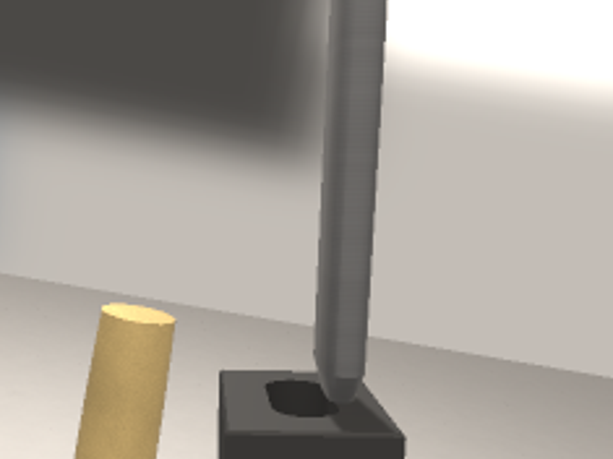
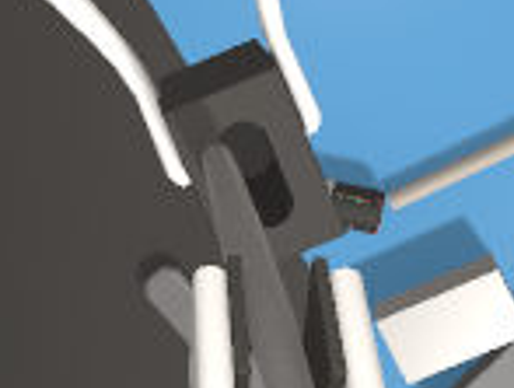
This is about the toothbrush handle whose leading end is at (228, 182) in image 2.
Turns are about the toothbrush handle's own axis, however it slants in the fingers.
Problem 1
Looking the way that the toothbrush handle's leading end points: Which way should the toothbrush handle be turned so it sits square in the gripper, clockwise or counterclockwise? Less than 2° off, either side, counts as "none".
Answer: Clockwise

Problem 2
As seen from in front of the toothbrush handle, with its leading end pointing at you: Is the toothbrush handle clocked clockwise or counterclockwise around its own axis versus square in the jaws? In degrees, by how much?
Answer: 24° clockwise

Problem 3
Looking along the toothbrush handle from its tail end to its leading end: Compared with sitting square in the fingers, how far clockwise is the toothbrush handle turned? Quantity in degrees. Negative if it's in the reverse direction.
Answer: -24
